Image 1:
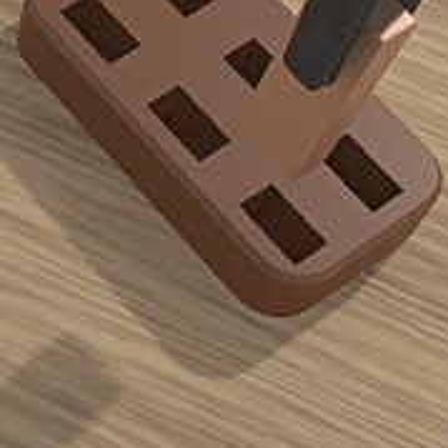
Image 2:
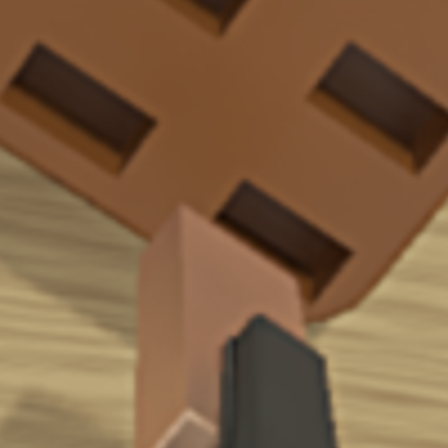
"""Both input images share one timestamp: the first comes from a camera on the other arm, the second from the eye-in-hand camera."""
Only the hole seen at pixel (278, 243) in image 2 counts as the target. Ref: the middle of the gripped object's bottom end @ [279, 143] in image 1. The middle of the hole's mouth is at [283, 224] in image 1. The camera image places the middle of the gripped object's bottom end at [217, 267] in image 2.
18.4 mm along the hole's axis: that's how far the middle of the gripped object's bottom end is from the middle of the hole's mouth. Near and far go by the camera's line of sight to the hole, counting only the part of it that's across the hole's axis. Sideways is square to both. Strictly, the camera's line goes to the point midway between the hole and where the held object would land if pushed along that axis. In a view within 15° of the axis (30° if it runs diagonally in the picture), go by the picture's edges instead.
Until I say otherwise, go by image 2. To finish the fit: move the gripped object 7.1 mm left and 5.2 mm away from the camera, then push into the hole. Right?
Not yet. That move goes the wrong way. Swing the gripped object's tail end 3 degrees left, pivoting on its leading end. Shift the gripped object 7.1 mm right and 5.2 mm away from the camera. Then guide it straight in.
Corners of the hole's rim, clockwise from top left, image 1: [238, 205], [271, 183], [328, 243], [294, 266]
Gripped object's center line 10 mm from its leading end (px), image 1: [296, 115]
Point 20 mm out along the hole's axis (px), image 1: [312, 171]
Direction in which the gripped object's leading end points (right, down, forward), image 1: [-0.06, 0.40, 0.92]
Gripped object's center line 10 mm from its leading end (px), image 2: [220, 307]
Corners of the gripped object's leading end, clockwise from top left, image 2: [180, 202], [295, 278], [252, 330], [138, 255]
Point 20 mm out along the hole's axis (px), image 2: [281, 315]
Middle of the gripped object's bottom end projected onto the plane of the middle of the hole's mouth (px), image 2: [220, 204]
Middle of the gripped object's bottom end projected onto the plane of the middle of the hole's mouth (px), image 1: [254, 192]

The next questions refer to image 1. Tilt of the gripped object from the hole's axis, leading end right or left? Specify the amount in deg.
3 degrees left
